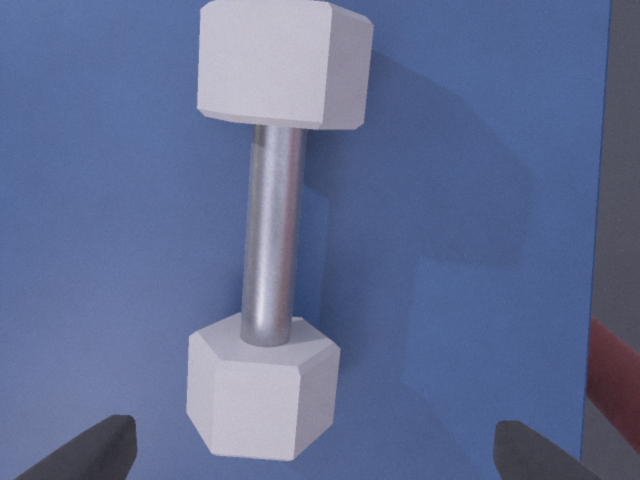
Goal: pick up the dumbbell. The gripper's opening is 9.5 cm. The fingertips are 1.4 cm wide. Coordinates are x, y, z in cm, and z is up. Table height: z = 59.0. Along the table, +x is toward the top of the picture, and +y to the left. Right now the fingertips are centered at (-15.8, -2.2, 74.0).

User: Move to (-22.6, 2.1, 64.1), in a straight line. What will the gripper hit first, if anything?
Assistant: Nothing

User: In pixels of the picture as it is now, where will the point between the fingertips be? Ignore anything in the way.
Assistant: (225, 446)
